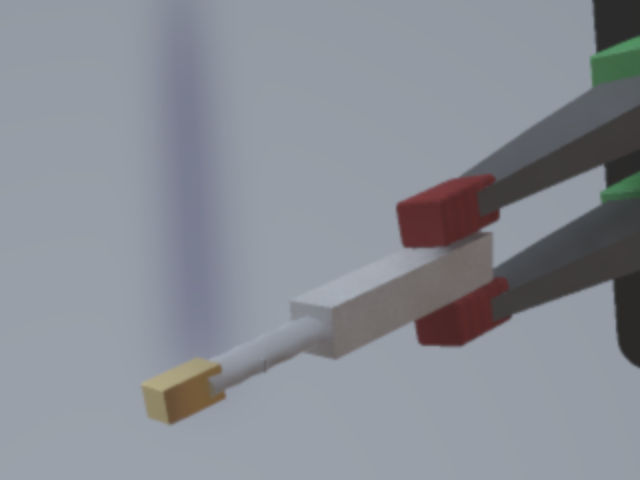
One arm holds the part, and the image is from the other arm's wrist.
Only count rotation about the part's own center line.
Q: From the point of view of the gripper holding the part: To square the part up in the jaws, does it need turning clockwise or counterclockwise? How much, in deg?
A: Clockwise, 8°

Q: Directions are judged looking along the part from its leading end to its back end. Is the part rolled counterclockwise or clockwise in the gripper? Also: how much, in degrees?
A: Clockwise, 8°
